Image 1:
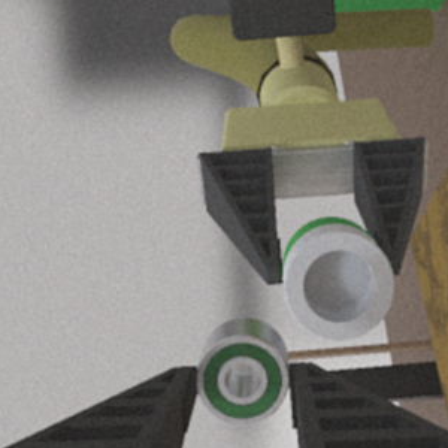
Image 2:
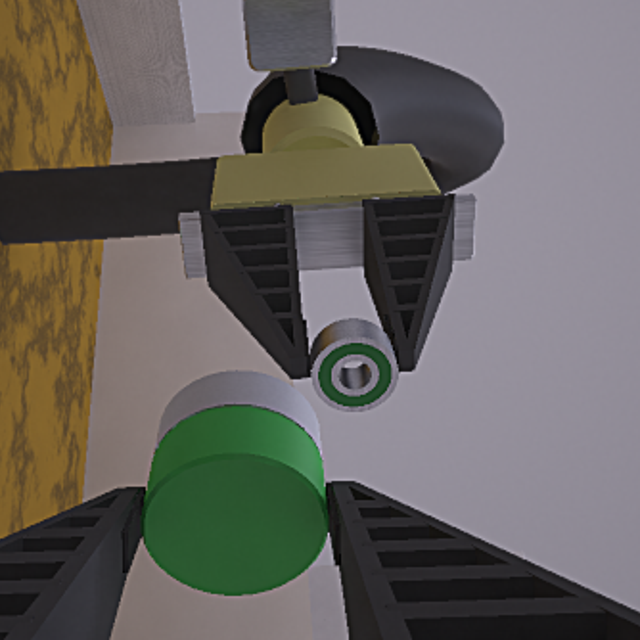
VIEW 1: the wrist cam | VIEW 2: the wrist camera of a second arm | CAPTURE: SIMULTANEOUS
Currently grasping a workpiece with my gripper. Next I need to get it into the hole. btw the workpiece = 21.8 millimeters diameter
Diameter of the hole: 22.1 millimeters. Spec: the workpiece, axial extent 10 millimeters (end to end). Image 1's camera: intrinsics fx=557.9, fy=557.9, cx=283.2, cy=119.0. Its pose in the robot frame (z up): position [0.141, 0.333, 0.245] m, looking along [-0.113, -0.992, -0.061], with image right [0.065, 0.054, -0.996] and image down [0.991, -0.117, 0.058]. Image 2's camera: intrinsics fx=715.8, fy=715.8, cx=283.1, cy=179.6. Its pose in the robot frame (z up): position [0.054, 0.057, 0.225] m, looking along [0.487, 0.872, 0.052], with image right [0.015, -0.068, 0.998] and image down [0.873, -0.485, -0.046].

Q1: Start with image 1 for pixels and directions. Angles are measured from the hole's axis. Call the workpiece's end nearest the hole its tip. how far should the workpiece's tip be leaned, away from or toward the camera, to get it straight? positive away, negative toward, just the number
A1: +3°

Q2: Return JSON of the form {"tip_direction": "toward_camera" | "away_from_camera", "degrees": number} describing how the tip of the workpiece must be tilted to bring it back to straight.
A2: {"tip_direction": "away_from_camera", "degrees": 3}

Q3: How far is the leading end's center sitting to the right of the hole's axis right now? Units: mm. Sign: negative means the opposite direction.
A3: -28

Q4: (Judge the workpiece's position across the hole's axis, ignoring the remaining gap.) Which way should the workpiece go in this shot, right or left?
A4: It should go right.

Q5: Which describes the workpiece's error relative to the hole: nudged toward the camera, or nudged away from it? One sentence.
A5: It's nudged away from the camera.
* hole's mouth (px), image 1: (339, 286)
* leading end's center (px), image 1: (244, 359)
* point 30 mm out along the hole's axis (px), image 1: (354, 325)
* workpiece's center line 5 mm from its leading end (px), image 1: (243, 370)
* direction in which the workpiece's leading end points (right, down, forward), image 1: [-0.02, -0.08, 1.00]
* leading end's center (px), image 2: (355, 375)
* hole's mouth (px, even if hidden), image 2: (239, 436)
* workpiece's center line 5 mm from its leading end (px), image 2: (352, 364)
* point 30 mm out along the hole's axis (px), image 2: (243, 351)
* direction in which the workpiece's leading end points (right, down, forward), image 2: [0.02, 0.31, -0.95]
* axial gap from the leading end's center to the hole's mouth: 29 mm
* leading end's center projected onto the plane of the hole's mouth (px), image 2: (371, 459)
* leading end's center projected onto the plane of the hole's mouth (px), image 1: (249, 316)

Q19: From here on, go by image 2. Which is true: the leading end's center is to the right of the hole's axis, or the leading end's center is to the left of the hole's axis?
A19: right

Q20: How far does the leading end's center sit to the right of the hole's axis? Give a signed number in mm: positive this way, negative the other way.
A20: +27
